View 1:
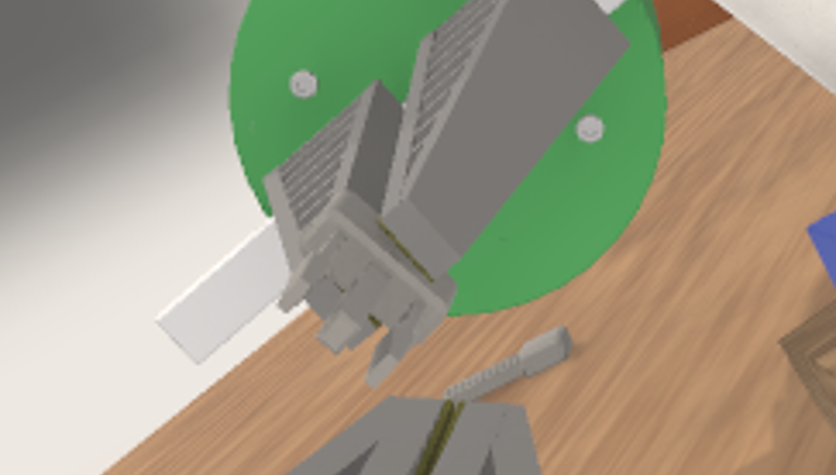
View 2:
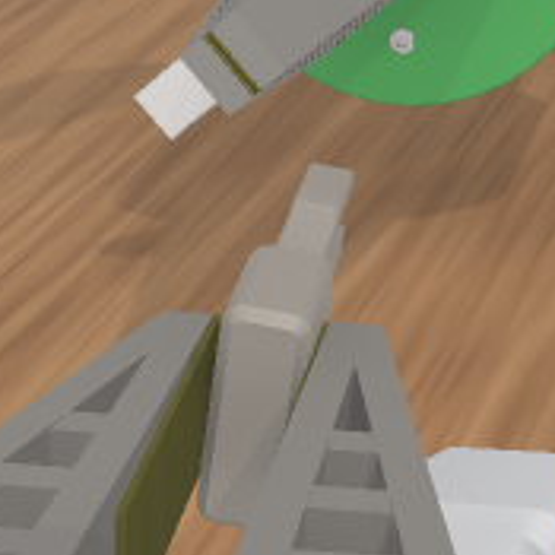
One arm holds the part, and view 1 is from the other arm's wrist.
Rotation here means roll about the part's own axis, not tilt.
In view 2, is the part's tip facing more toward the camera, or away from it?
Away
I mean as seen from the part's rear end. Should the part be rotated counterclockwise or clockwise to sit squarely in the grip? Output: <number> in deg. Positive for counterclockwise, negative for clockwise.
8
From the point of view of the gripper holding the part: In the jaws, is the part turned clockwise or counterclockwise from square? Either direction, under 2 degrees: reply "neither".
Clockwise
